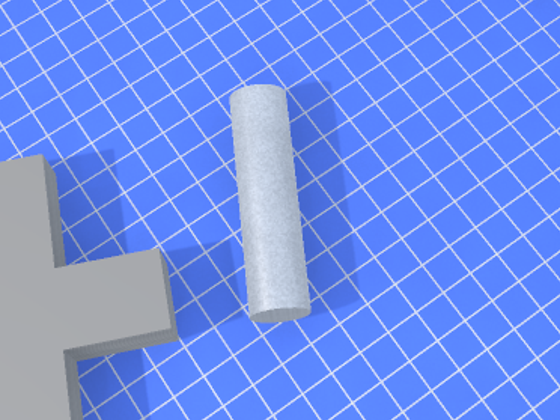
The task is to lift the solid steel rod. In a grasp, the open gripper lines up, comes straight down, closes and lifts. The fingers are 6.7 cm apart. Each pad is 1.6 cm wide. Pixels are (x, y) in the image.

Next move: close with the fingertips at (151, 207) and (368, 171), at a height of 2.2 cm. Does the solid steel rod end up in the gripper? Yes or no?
No
